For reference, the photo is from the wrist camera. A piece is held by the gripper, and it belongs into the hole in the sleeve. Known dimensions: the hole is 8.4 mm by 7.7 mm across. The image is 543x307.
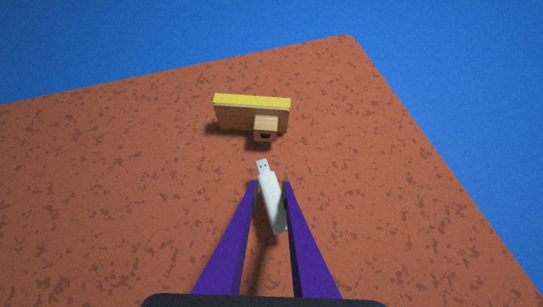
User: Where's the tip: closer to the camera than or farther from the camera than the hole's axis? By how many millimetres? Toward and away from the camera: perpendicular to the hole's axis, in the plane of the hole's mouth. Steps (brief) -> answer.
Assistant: Tip at [260, 161], hole at [265, 136]
Gap along the axis ≈ 26.6 mm
Pushed straight in, it lands at [264, 131]
Its miss has a component of 4.2 px closer to the camera
Scale that way ≈ 0.63 px/mm
Offset = 4.2 / 0.63 = 6.7 mm
=> 6.7 mm closer
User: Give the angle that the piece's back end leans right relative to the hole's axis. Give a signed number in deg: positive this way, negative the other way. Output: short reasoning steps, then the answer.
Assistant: Tip at [260, 161]
50 mm back along its center line: [281, 226]
If it were straight, that would be at [253, 229]
The difference has a component of 27.7 px right
At about 1.5 px/mm, that's 27.7 / 1.5 = 18.5 mm
Its back end leans asin(18.5 / 50) = 22° that way, so its tip points left
=> 22
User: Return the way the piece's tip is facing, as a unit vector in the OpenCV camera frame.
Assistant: [-0.30, -0.85, 0.42]
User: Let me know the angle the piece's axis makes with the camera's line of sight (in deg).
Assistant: 67
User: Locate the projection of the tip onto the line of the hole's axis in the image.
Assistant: [262, 164]
